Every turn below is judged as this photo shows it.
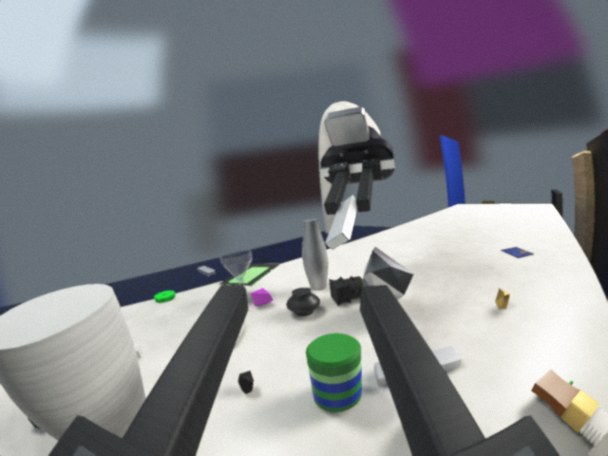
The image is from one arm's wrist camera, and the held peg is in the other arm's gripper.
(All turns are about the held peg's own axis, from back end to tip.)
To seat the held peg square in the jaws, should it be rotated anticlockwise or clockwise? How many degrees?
Clockwise, 32 degrees
